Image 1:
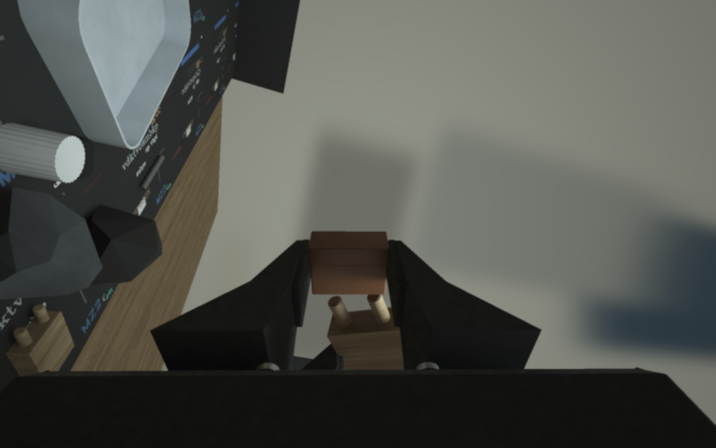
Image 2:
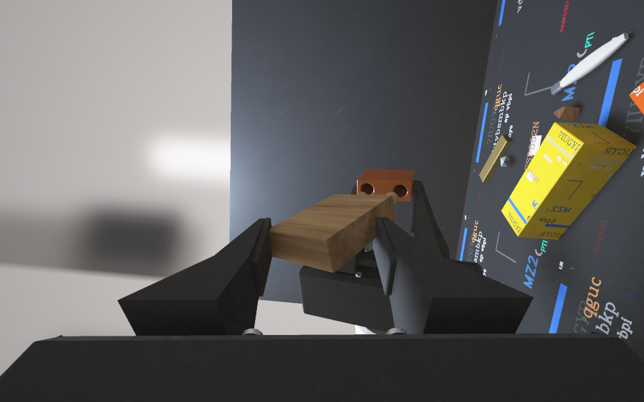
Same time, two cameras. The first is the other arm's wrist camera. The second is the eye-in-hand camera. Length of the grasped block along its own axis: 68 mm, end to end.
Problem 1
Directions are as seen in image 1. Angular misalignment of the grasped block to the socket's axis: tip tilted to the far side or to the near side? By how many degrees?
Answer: Far side, 1°
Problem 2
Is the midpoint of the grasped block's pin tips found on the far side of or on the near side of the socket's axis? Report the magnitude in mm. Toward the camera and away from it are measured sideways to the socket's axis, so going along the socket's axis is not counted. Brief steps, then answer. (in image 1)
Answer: Image 1: tip at [353, 298], socket at [348, 284]
Image 2: tip at [377, 197], socket at [383, 190]
Let g be the gap along the axis, d the offset away from image 1's camera, and s the offset to the right in image 1
s ≈ 2.2 mm
In image 1 it looks 5.8 mm out along the axis: 0.72 g - 0.69 d + 0.01 s = 5.8
In image 2 it looks 4.7 mm out along the axis: 0.35 g - 0.86 d + 0.37 s = 4.7
Solving: g = 6.1 mm, d = -2.1 mm
So: Near side, 2.1 mm
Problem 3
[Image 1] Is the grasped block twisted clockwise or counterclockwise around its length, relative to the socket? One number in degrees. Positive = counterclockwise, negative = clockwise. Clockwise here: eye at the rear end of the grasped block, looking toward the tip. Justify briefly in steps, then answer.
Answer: Across its tip, its midline runs from [327, 301] to [380, 294]
Matched to the socket, that would run from [327, 304] to [380, 291]
So it's rolled about 10° counterclockwise
So: 10
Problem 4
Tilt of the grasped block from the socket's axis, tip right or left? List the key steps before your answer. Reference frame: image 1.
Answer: Tip at [353, 298]
50 mm back along its center line: [383, 362]
If it were straight, that would be at [352, 363]
The difference has a component of 30.8 px right
At about 1.85 px/mm, that's 30.8 / 1.85 = 16.6 mm
Its rear end leans asin(16.6 / 50) = 19° that way, so its tip points left
So: Left
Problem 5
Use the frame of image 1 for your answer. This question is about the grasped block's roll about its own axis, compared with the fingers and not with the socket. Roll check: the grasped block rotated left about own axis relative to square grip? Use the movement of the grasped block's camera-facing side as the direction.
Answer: Yes
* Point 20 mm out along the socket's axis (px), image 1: [348, 315]
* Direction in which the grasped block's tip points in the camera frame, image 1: [-0.32, -0.81, -0.50]
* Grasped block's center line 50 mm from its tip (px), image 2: [323, 232]
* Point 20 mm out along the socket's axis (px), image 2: [377, 202]
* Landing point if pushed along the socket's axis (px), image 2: [379, 193]
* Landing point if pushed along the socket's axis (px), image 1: [353, 288]
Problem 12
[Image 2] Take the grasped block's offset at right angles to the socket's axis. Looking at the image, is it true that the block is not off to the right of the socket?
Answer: Yes
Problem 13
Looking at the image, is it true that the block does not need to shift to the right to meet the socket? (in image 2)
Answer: No
